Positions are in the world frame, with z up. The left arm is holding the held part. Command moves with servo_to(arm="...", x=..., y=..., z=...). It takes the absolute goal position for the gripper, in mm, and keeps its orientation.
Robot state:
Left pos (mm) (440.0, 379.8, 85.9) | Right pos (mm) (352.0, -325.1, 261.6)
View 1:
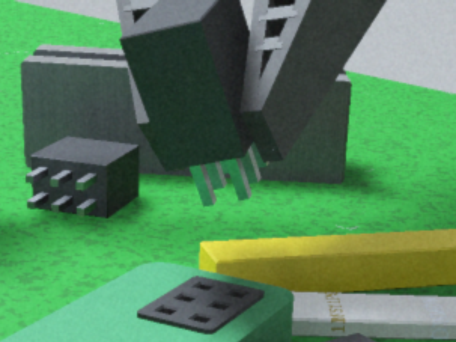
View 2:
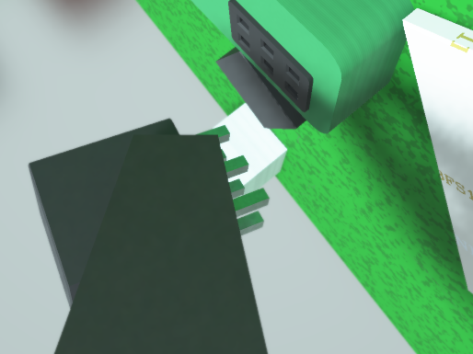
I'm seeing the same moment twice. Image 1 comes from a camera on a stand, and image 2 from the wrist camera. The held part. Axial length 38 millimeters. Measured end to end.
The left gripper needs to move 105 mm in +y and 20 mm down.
servo_to(arm="left", x=440.0, y=484.8, z=65.9)
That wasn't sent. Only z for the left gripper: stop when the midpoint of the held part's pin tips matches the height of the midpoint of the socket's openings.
servo_to(arm="left", x=440.0, y=379.8, z=64.8)
